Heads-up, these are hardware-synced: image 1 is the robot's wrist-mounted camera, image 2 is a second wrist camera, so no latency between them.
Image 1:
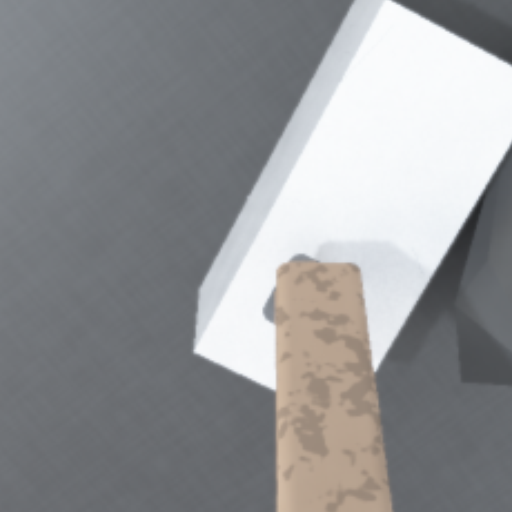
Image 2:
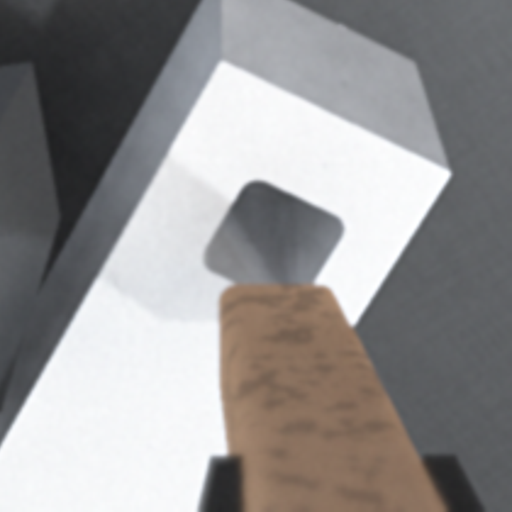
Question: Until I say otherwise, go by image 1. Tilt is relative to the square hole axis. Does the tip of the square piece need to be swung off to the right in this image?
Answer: No.

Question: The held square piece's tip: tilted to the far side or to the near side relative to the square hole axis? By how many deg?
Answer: near side, 18 degrees

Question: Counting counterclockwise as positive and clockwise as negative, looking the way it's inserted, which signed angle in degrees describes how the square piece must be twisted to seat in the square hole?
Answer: -28°

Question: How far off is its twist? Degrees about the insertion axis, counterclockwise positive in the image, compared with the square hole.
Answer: +28

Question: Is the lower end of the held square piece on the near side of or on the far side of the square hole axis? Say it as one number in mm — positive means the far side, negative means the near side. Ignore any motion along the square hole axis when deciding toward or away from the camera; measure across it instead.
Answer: -5.9
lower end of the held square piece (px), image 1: (317, 295)
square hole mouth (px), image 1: (311, 300)
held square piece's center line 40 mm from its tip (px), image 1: (329, 471)
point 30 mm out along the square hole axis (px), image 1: (326, 363)
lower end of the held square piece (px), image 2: (278, 344)
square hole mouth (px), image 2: (273, 243)
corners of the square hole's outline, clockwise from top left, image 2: (249, 172), (352, 222), (296, 312), (195, 264)
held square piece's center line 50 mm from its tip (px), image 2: (319, 487)
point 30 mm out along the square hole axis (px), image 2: (282, 378)
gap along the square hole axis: 14.0 mm
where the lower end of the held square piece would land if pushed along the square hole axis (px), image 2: (274, 283)
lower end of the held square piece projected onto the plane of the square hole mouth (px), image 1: (310, 270)
